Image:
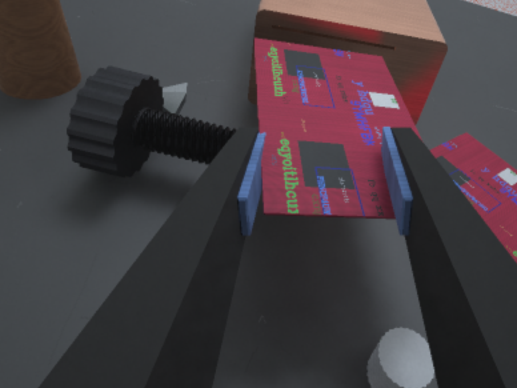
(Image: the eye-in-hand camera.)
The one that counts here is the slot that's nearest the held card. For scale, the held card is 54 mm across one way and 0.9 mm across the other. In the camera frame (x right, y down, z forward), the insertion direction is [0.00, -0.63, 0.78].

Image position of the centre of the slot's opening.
[335, 37]
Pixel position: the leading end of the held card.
[320, 48]
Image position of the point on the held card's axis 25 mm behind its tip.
[330, 83]
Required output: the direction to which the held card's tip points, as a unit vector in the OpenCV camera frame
[-0.15, -0.65, 0.74]
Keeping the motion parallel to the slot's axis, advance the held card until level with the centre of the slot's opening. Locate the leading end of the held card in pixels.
[320, 35]
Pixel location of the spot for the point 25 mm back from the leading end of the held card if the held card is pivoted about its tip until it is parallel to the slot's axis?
[319, 81]
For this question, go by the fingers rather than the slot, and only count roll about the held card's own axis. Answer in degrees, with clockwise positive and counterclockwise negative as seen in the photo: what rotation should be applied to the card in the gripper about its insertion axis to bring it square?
-14°
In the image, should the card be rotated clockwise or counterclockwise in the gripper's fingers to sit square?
counterclockwise
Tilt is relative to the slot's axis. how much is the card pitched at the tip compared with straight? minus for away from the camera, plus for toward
+2°
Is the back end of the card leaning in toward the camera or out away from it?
away
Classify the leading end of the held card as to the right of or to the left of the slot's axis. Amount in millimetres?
6.2 mm left
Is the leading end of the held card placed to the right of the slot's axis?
No
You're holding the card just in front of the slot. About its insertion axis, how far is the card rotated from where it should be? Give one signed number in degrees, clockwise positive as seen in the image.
+3°
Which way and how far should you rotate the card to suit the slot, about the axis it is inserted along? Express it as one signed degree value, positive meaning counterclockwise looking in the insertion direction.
+3°
